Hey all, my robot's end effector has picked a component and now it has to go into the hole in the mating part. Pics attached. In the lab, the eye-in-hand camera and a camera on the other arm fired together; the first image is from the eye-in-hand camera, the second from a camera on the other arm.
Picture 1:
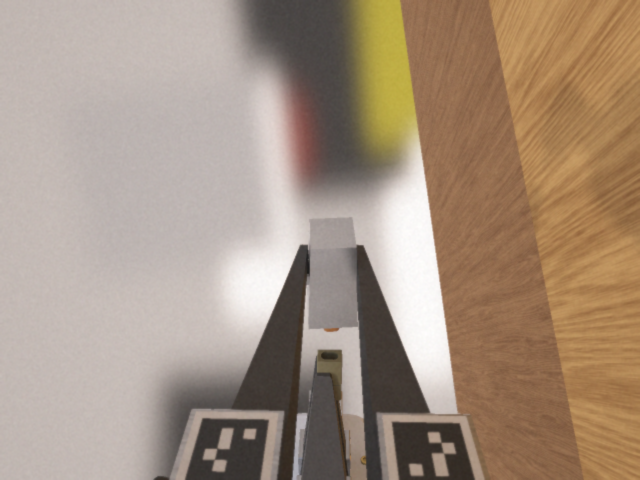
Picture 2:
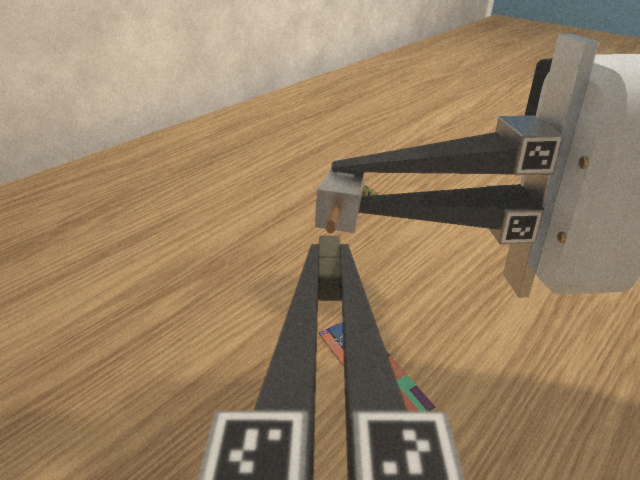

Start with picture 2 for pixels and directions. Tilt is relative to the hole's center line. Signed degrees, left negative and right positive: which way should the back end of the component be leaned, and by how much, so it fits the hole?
-11°
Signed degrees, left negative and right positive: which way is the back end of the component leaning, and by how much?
+11°
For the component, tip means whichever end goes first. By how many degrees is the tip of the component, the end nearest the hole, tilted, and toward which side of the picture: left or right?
11° to the left
